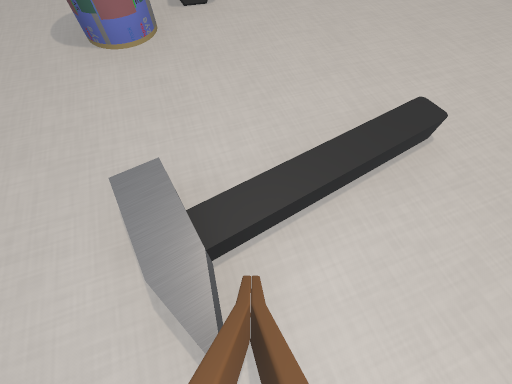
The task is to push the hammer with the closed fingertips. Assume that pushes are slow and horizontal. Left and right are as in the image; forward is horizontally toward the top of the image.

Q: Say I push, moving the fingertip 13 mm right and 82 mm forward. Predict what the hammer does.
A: It slides, and turns counterclockwise by about 30° (seen from above).
